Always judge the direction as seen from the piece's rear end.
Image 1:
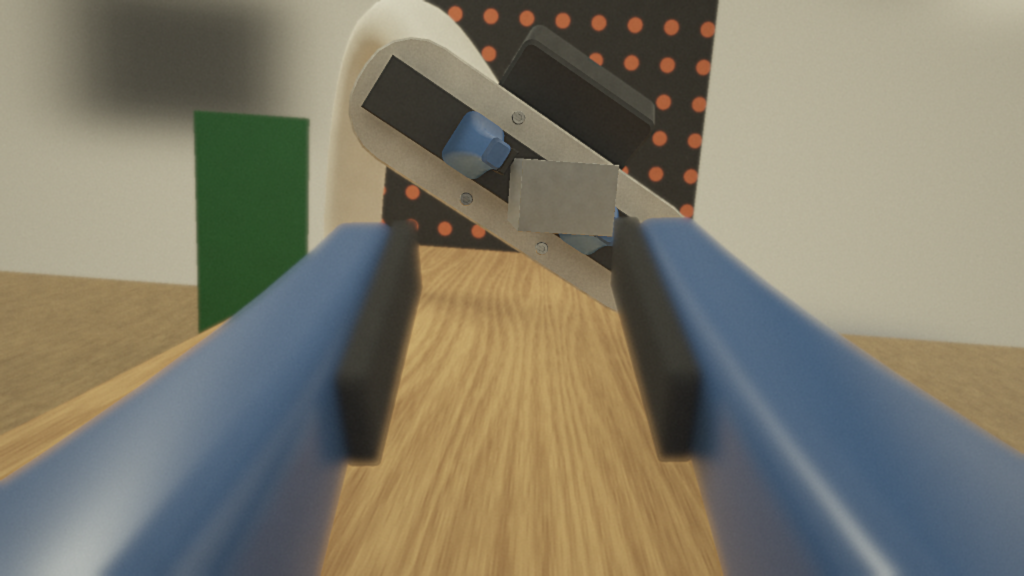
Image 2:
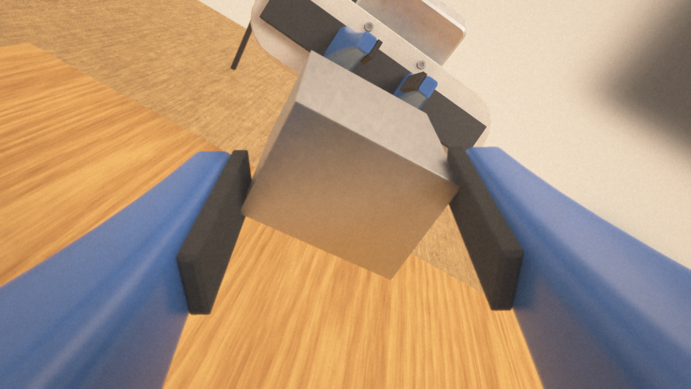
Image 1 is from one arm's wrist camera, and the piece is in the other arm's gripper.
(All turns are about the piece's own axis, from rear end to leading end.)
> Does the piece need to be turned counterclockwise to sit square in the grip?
yes
